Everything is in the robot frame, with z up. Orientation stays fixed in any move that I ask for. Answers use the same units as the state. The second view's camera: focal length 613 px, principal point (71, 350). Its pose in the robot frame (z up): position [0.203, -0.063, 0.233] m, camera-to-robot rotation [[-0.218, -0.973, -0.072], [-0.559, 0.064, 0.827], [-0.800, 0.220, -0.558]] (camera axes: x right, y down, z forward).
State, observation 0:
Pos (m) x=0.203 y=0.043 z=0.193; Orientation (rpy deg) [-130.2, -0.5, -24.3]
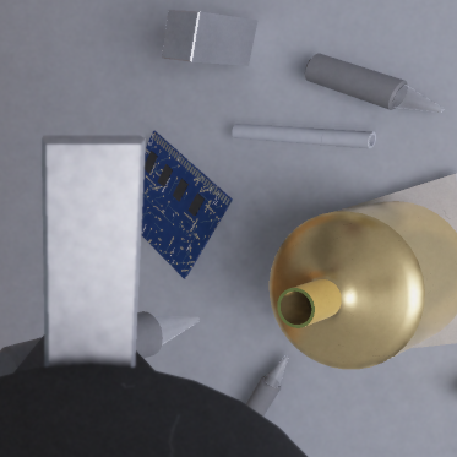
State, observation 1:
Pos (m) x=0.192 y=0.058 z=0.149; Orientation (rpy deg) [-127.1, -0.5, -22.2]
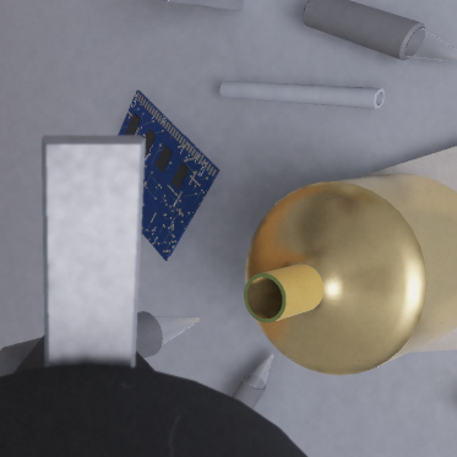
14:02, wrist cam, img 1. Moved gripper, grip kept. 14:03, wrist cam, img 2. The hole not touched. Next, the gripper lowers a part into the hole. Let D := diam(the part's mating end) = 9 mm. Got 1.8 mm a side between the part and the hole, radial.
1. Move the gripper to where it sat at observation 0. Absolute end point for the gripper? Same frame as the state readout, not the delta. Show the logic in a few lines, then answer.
Now at x=0.192 y=0.058 z=0.149
Move by x=0.011 y=-0.015 z=0.044
x: 0.192 + 0.011 = 0.203
y: 0.058 - 0.015 = 0.043
z: 0.149 + 0.044 = 0.193
Final answer: x=0.203 y=0.043 z=0.193
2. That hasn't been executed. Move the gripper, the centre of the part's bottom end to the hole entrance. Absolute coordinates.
x=0.193 y=0.057 z=0.120
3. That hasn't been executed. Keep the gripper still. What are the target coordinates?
x=0.192 y=0.058 z=0.149
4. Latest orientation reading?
[-127.1, -0.5, -22.2]
